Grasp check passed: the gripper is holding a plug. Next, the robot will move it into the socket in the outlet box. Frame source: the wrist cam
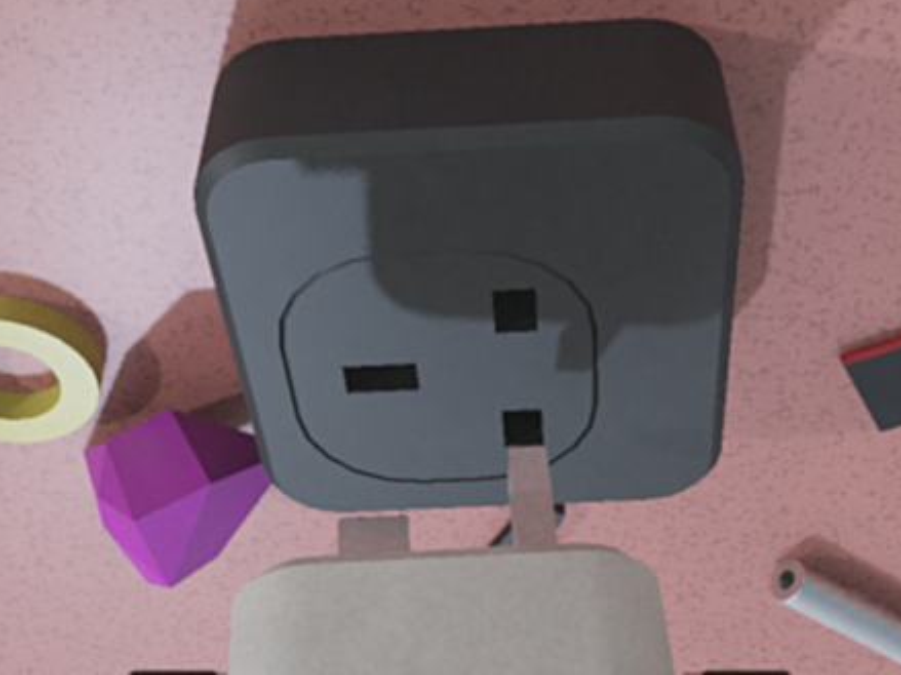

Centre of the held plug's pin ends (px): [439, 520]
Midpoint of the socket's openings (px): [441, 375]
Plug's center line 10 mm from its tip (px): [444, 599]
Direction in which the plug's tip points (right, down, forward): [-0.06, -0.70, 0.72]
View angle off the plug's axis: 57 degrees
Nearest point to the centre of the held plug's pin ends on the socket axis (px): [440, 507]
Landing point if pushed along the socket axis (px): [441, 389]
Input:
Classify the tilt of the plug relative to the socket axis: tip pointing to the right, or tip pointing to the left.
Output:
Left
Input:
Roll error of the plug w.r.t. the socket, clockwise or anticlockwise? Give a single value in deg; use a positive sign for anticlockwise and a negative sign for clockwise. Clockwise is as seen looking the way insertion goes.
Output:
-4
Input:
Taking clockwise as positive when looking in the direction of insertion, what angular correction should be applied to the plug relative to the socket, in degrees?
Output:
-4°
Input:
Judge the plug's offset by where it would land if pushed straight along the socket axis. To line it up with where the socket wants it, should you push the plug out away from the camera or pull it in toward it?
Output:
Pull in
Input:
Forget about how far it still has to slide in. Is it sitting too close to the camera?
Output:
No
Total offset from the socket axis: 3 mm
